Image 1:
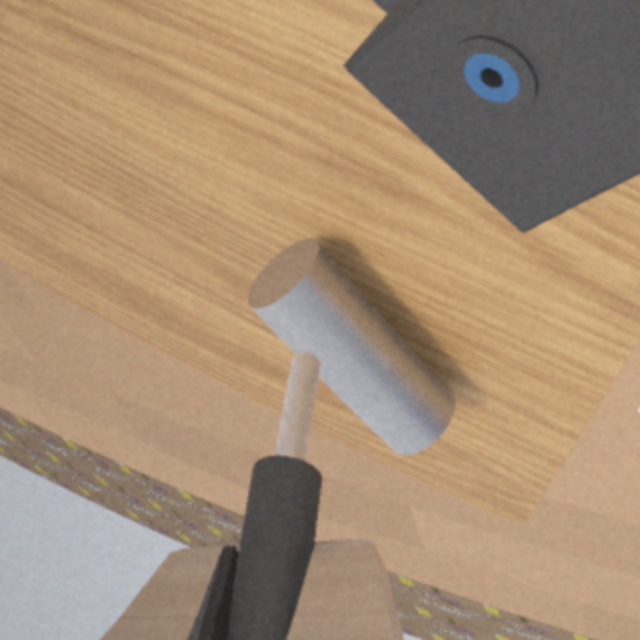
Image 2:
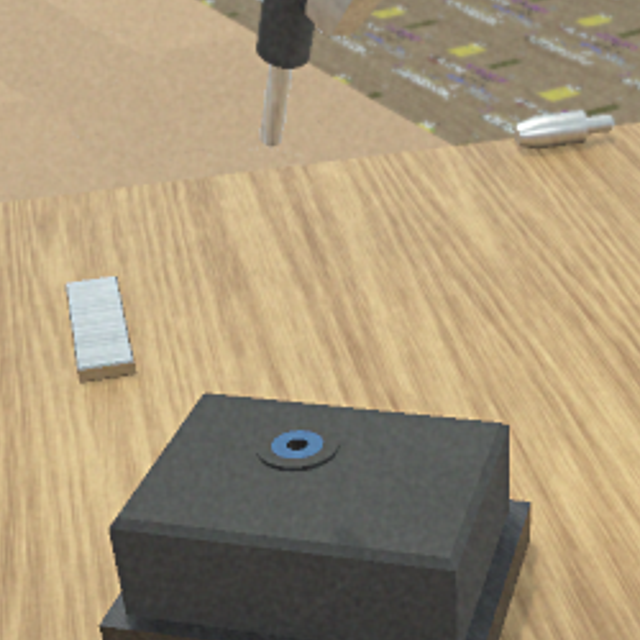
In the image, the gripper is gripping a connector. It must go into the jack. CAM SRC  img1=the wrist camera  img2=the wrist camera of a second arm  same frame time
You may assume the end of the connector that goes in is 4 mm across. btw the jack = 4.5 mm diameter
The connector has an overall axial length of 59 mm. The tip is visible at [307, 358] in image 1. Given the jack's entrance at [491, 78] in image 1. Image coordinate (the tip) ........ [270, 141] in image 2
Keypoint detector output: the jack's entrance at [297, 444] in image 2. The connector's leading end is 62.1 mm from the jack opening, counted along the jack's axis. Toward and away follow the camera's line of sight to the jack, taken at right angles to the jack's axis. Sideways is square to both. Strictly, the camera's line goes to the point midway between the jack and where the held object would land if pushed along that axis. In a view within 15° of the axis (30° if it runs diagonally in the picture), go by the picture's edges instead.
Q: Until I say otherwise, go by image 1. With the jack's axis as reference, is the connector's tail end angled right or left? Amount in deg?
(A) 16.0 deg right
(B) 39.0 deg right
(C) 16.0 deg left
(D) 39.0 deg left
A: A
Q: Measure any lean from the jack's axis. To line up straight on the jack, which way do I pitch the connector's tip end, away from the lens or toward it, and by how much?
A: Toward the lens, 13.9°
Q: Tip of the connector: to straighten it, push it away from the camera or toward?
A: Toward
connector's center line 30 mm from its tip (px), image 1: [275, 562]
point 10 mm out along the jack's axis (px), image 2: [293, 401]
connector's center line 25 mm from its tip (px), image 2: [288, 14]
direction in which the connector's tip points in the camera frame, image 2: [-0.19, 0.57, 0.80]
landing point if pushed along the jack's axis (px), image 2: [300, 442]
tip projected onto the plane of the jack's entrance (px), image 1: [489, 74]
